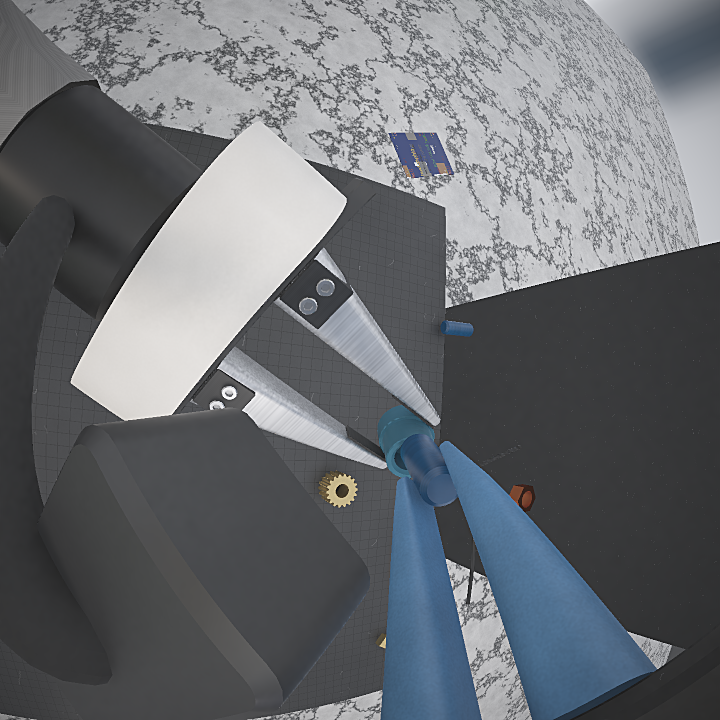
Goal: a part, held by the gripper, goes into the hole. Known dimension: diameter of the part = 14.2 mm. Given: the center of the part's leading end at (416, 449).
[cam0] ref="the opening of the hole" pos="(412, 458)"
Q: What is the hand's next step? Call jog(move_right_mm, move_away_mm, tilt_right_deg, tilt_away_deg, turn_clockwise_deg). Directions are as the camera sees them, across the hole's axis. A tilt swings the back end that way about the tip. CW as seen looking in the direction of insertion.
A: jog(-2.9, 5.2, -6, 15, 0)
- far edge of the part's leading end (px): (420, 460)
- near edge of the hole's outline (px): (408, 445)
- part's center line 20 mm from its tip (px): (429, 467)
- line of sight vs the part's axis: 23°
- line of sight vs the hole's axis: 38°
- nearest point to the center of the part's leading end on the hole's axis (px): (412, 461)
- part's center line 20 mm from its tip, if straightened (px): (426, 481)
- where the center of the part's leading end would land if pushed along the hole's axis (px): (416, 446)
